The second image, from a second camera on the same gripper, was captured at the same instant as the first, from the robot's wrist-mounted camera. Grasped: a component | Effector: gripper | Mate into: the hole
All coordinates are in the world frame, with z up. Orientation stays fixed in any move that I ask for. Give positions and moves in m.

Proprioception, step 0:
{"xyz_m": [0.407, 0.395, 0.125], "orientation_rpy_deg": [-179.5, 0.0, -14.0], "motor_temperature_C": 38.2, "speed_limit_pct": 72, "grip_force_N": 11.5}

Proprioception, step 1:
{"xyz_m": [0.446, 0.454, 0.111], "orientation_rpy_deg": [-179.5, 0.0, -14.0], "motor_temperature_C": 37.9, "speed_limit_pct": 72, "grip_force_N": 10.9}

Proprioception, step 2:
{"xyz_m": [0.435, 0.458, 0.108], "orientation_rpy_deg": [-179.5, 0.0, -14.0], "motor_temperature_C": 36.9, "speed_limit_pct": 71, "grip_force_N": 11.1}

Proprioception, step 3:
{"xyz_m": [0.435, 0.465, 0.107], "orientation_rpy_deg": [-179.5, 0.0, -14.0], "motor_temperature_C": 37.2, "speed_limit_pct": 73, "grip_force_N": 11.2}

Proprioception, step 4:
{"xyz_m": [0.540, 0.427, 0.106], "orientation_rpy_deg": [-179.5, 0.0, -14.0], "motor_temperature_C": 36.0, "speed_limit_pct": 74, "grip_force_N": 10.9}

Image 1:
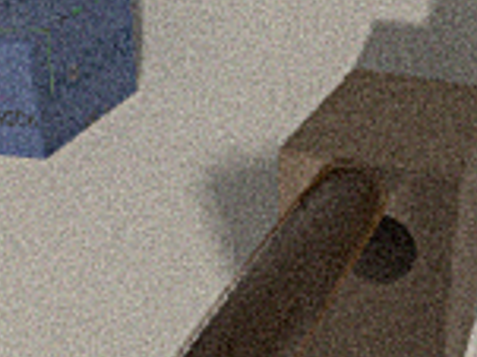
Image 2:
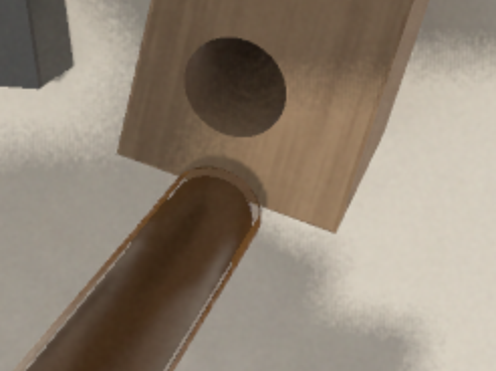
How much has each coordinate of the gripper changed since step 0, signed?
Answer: [0.133, 0.032, -0.019]
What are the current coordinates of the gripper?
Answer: [0.540, 0.427, 0.106]
